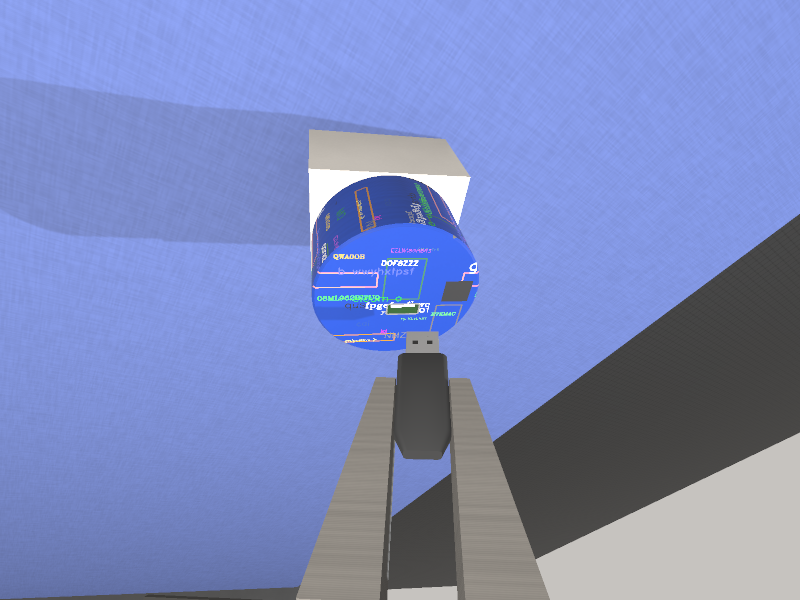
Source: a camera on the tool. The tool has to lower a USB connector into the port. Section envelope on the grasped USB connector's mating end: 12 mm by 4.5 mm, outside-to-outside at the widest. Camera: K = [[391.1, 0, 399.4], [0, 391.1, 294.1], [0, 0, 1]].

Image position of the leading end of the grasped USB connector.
(422, 335)
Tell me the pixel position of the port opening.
(402, 309)
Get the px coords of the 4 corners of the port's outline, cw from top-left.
(388, 304), (418, 304), (417, 312), (387, 313)
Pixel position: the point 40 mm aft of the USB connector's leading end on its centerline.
(422, 432)
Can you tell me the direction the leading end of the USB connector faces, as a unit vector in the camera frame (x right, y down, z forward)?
[0.04, -0.66, 0.75]
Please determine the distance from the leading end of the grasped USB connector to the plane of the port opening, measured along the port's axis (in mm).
11.4 mm
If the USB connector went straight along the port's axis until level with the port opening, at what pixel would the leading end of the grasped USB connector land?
(416, 314)
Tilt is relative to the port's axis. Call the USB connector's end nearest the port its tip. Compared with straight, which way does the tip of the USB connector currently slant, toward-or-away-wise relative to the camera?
Away from the camera
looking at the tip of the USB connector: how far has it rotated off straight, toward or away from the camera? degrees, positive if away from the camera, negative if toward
+4°
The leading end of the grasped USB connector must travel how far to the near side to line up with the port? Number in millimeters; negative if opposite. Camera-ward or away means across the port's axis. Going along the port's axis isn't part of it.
+4.7
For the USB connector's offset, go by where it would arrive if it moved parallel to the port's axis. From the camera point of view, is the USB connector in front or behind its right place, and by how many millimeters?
Behind, 4.7 mm
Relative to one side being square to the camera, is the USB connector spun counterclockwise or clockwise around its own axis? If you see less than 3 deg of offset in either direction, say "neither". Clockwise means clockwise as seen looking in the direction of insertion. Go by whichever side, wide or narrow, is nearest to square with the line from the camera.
neither
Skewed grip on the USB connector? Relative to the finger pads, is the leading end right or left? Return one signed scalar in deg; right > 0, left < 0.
0
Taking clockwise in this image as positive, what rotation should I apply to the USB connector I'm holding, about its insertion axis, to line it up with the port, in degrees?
+10°
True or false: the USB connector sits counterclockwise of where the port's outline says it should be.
True.
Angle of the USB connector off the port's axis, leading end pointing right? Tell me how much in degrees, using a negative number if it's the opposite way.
+11
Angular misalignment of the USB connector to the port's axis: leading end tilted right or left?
right
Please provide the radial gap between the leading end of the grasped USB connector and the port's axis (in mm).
6.7 mm
